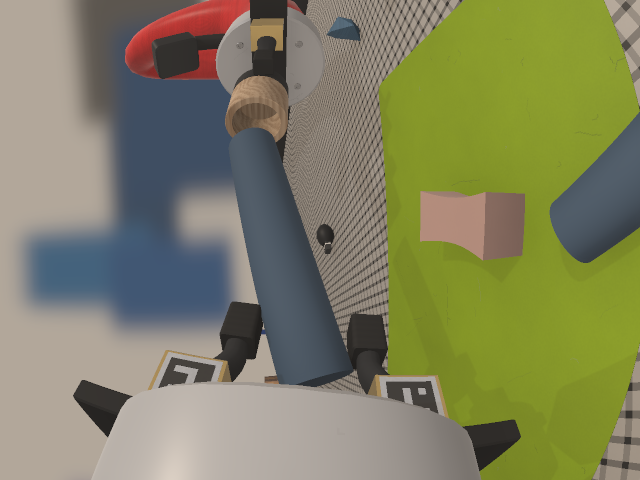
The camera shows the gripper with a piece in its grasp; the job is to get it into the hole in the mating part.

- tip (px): (252, 146)
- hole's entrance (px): (256, 123)
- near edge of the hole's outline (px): (259, 103)
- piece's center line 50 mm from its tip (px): (273, 229)
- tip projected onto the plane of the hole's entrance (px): (255, 123)
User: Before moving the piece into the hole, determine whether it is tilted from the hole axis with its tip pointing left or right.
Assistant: left
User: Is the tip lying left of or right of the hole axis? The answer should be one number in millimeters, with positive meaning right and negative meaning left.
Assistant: -0.4
